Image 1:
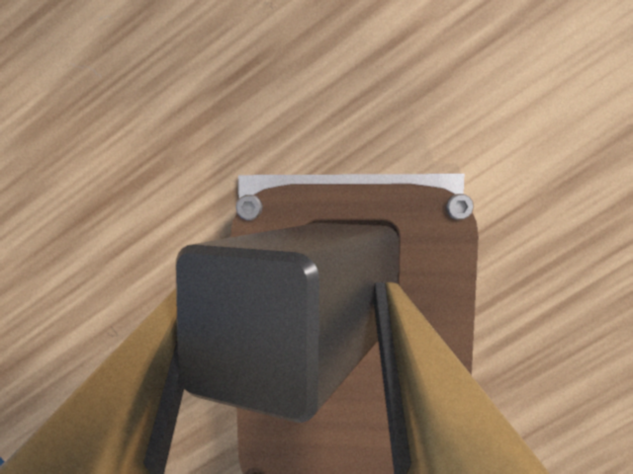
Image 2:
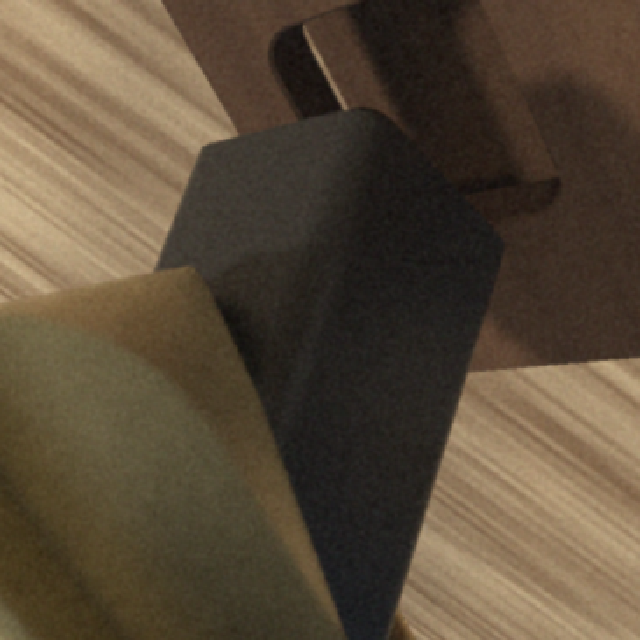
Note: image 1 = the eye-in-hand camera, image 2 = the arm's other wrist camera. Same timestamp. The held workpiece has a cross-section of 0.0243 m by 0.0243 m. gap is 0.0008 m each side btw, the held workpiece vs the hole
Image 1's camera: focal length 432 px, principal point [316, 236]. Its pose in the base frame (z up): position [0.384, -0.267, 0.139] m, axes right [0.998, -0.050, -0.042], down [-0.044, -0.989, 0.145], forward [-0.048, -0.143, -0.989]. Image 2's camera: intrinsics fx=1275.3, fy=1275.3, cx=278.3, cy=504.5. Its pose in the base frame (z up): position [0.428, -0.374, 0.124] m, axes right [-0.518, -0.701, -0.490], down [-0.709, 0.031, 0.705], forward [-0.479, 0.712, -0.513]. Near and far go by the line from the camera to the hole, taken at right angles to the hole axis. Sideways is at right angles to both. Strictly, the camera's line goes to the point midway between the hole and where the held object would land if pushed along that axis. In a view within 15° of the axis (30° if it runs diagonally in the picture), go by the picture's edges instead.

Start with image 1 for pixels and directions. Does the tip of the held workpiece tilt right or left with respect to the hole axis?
Right

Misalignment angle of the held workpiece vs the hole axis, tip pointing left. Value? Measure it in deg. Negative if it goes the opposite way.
-21

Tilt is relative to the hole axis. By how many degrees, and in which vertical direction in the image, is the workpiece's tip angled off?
2° down

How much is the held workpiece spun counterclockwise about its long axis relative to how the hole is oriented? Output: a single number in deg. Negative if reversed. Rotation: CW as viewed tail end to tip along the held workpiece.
0

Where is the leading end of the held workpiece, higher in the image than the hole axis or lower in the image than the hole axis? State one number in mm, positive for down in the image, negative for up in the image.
-1.1

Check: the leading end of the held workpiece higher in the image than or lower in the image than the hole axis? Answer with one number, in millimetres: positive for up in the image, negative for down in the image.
+1.1
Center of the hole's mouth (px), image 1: [350, 267]
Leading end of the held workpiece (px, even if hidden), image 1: [349, 273]
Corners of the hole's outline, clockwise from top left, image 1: [302, 220], [399, 220], [397, 314], [302, 313]
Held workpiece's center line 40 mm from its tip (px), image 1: [267, 316]
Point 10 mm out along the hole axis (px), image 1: [351, 276]
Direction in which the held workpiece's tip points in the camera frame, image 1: [0.40, -0.10, 0.91]
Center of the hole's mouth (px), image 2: [411, 122]
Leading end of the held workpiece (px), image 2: [354, 192]
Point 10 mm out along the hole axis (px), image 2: [366, 179]
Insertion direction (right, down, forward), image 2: [0.49, -0.70, 0.51]
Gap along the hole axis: 11.1 mm
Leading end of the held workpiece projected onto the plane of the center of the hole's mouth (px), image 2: [404, 129]
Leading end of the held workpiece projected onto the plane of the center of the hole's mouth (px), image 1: [348, 263]
